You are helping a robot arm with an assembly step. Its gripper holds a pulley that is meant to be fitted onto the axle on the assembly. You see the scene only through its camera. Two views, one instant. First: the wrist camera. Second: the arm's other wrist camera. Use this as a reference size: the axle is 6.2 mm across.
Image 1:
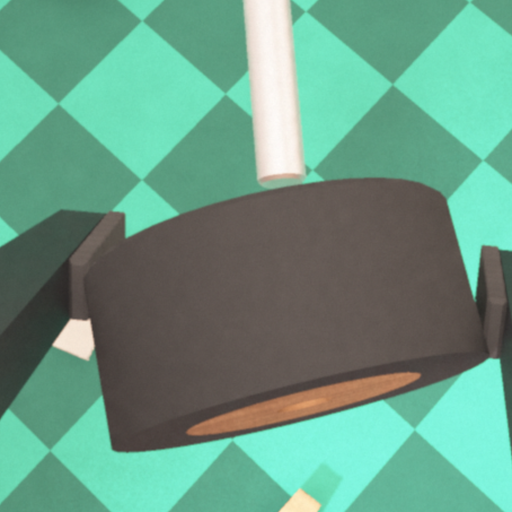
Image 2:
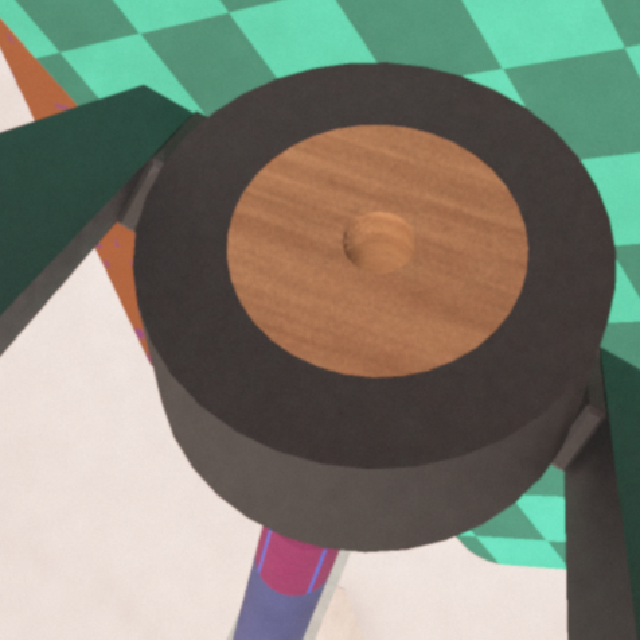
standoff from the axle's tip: 9 mm
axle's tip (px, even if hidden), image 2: [375, 320]
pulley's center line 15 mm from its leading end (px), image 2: [378, 266]
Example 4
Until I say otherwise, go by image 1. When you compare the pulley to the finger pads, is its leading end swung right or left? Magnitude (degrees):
left, 19°
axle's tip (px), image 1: [282, 183]
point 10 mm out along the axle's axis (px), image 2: [390, 274]
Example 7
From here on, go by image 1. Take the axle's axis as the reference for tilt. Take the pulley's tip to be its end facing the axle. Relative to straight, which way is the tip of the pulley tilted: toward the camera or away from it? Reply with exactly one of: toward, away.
away
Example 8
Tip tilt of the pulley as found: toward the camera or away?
As found, the tip is tilted 3° away from the camera.
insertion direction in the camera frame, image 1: [-0.11, -0.96, 0.26]
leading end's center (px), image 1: [269, 242]
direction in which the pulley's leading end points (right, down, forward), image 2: [-0.09, 0.61, 0.79]
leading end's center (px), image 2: [374, 346]
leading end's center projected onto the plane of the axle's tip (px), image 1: [263, 167]
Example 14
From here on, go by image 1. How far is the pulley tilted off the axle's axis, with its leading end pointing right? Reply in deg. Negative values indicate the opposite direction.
-8
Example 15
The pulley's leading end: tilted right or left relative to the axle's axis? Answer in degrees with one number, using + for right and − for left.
-8
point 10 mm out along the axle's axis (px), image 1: [288, 260]
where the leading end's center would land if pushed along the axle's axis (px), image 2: [360, 387]
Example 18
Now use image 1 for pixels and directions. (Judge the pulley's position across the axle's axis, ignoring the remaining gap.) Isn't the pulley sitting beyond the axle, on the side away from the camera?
No
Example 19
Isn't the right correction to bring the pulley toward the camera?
No
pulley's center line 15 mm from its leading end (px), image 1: [297, 368]
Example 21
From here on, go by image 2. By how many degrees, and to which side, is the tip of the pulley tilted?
8° to the right
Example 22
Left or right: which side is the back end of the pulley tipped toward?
Left
